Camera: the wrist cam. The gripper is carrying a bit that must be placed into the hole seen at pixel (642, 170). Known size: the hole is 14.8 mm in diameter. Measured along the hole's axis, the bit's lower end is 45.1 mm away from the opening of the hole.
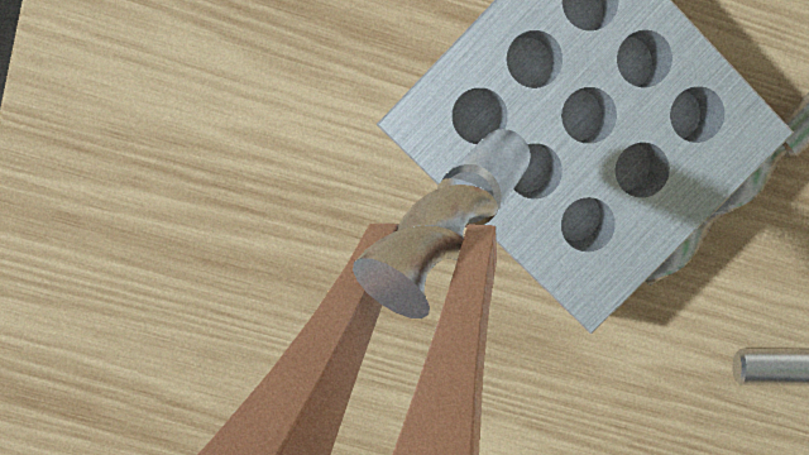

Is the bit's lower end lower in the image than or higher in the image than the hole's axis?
higher

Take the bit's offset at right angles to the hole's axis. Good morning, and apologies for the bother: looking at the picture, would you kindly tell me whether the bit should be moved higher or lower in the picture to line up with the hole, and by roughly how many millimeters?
Lower, by 6 mm

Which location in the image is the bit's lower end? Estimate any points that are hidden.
[504, 154]

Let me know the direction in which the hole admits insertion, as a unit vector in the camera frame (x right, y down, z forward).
[-0.06, -0.19, 0.98]

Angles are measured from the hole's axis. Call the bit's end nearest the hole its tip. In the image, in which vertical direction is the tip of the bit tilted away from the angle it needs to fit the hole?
Up

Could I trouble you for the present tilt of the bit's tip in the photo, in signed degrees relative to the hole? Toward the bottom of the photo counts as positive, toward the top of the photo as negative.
-7°

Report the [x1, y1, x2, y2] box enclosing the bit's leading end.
[484, 133, 525, 175]

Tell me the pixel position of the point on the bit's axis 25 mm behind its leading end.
[487, 175]

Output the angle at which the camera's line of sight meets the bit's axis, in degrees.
12

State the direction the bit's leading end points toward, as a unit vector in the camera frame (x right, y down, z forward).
[0.15, -0.31, 0.94]

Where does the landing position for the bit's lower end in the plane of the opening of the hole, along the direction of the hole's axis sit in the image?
[493, 148]

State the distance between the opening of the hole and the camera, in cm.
28.2 cm

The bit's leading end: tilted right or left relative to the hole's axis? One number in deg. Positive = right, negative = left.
12
